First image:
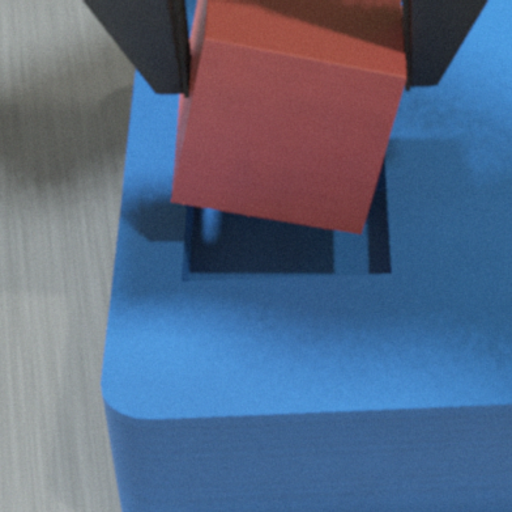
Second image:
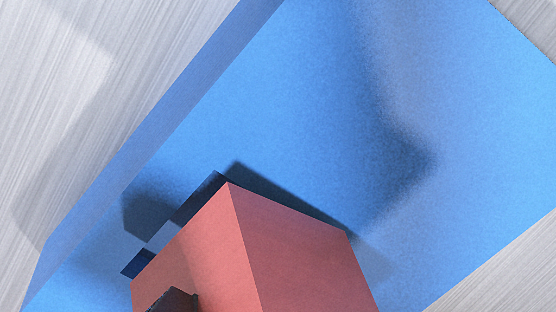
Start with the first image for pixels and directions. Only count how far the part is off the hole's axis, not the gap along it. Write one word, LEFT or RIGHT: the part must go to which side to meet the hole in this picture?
RIGHT
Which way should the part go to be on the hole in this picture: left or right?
right
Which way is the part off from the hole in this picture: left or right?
left
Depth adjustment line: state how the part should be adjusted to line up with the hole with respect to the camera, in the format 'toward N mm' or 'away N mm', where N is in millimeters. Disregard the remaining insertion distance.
toward 5.5 mm
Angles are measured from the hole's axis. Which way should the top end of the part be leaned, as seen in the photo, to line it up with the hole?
Left
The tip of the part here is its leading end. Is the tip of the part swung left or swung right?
It's swung left.
